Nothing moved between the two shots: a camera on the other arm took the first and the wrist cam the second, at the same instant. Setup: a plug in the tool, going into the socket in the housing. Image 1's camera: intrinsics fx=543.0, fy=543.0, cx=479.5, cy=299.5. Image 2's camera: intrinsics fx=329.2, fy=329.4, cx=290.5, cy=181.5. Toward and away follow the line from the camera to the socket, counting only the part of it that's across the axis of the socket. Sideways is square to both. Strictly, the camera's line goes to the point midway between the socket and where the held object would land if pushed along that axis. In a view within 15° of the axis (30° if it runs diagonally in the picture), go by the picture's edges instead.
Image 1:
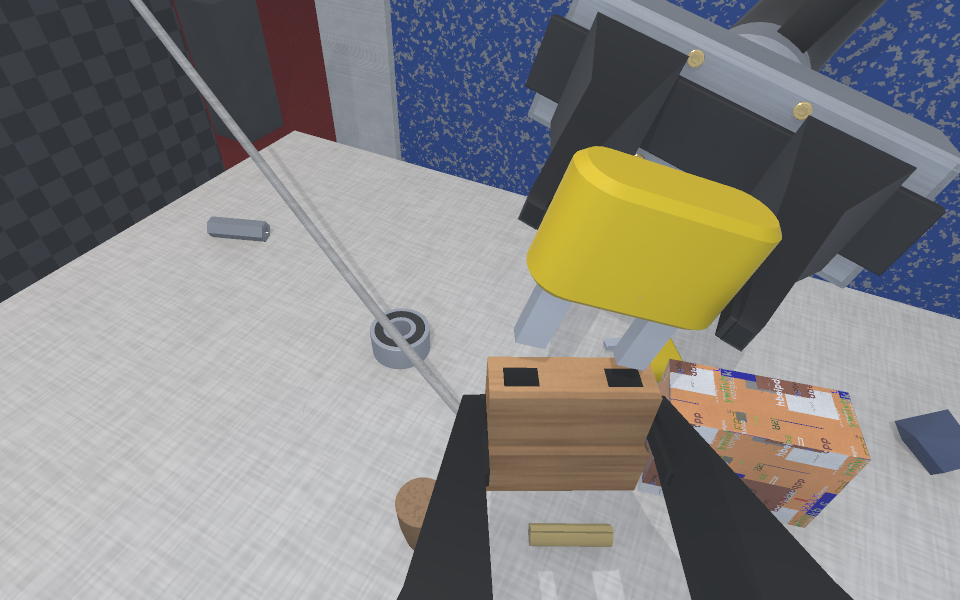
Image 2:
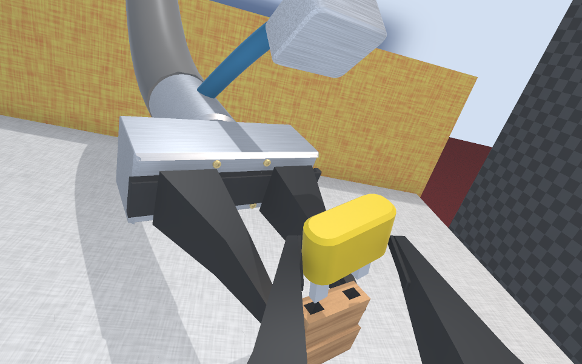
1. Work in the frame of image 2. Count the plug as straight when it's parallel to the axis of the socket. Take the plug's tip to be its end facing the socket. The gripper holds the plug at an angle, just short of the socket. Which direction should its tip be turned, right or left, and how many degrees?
Left, 8 degrees

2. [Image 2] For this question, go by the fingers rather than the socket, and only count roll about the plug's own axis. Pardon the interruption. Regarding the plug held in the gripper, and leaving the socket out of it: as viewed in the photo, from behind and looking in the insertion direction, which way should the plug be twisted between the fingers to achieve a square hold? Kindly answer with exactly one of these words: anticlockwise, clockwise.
clockwise

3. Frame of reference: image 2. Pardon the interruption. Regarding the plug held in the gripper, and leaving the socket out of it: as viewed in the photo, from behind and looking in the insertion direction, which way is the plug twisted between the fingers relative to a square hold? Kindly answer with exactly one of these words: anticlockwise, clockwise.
anticlockwise

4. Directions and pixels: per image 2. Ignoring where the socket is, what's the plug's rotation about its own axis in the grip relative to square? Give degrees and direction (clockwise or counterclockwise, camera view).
31° counterclockwise

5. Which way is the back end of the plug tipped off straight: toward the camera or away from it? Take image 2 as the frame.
The back end is tipped toward the camera.

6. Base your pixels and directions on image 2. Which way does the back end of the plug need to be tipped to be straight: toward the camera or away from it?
The back end needs to be tipped away from the camera.

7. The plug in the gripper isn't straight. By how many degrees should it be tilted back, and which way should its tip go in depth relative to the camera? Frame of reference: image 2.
14°, tip toward the camera
